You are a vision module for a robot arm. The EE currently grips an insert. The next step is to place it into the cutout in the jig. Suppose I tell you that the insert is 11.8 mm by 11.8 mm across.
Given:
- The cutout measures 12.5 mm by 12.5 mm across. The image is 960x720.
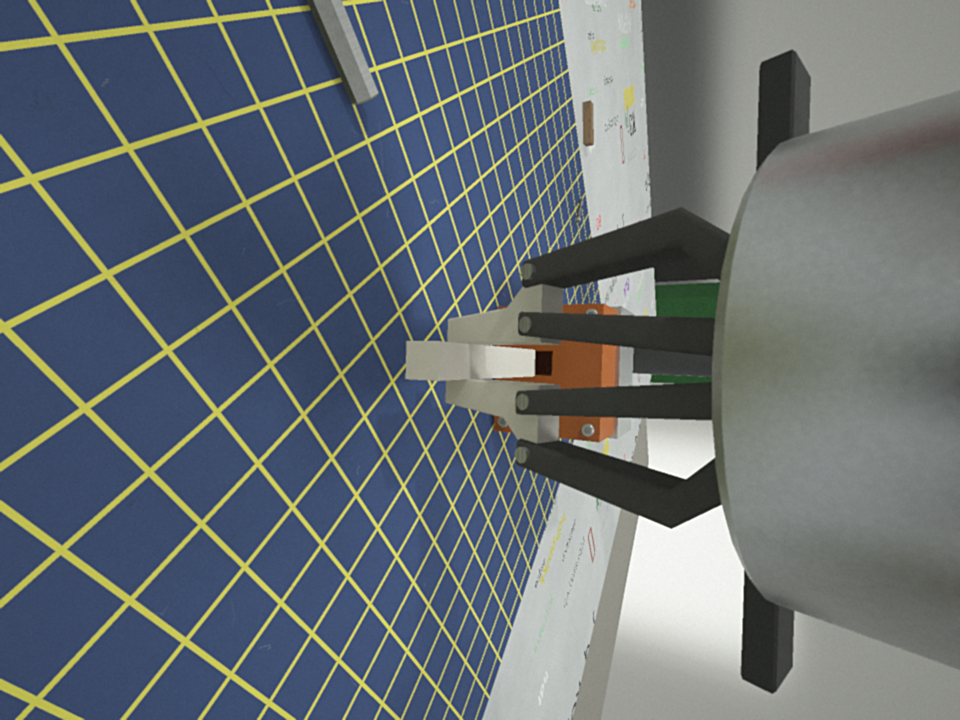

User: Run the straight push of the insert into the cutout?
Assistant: Yes. It's lined up and straight, so slide it straight in.
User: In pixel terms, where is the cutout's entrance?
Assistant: (539, 363)
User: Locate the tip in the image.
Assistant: (522, 362)
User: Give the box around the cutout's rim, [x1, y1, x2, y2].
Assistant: [527, 350, 552, 376]
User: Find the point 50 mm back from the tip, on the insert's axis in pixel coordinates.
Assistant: (469, 361)
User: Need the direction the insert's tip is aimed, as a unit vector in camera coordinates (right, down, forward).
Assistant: [0.48, 0.01, 0.88]
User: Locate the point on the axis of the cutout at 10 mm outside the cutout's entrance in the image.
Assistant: (532, 363)
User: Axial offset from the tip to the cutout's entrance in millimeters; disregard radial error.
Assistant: 23.2 mm
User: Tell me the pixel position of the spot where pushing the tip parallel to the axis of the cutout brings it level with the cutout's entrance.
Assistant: (540, 363)
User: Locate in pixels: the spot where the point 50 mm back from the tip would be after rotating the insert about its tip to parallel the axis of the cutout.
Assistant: (469, 361)
